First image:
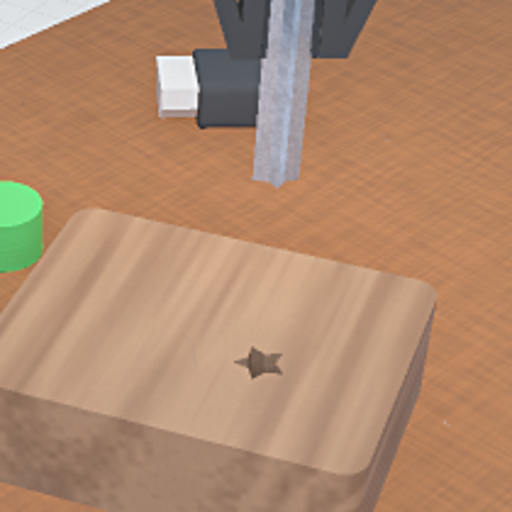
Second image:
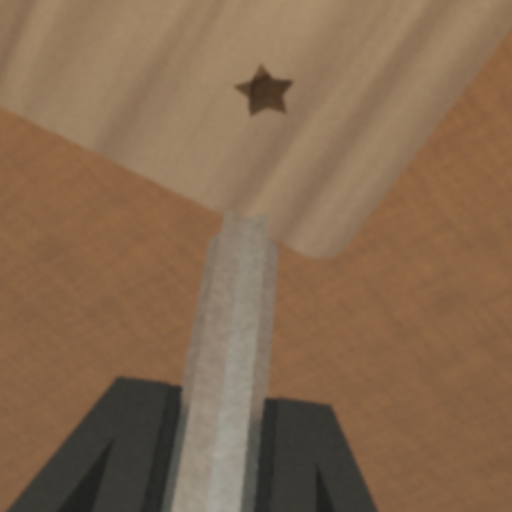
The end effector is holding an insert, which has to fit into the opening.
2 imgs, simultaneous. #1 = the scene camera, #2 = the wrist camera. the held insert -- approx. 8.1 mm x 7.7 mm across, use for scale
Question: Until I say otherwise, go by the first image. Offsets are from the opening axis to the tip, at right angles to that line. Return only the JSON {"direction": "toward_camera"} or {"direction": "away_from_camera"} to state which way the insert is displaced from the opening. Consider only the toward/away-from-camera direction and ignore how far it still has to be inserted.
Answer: {"direction": "away_from_camera"}

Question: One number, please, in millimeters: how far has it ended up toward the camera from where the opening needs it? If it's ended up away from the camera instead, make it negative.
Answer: -2.8 mm

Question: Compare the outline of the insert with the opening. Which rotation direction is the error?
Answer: Counterclockwise

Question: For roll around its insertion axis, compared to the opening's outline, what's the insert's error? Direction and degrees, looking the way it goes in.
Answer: Counterclockwise 23°
